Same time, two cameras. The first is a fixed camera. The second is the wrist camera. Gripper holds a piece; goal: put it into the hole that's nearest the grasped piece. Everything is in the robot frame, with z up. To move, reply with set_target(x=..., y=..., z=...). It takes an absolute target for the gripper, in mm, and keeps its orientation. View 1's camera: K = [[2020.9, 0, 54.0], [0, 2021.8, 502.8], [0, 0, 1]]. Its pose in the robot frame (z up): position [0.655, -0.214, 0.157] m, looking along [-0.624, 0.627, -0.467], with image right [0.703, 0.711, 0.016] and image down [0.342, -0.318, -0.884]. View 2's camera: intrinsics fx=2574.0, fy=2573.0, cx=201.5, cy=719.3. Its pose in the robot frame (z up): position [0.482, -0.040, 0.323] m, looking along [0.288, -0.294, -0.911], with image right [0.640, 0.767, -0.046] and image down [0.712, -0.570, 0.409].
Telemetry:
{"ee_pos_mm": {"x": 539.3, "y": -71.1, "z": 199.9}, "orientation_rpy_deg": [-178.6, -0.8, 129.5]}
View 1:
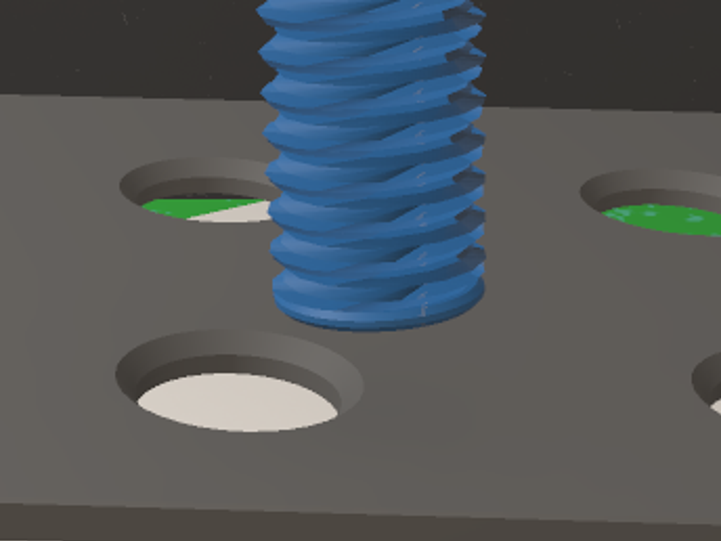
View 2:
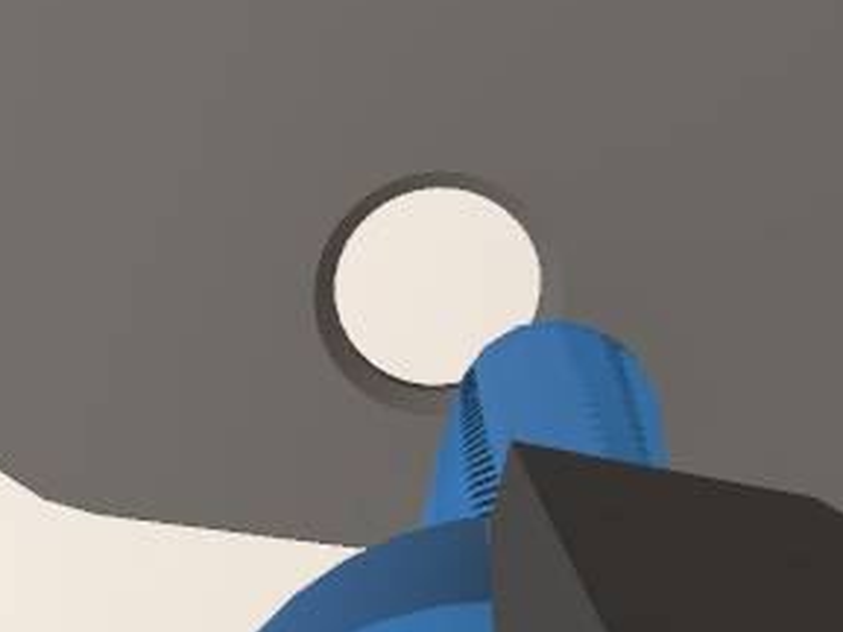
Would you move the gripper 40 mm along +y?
set_target(x=539.3, y=-31.1, z=199.9)
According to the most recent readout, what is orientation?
[-178.6, -0.8, 129.5]
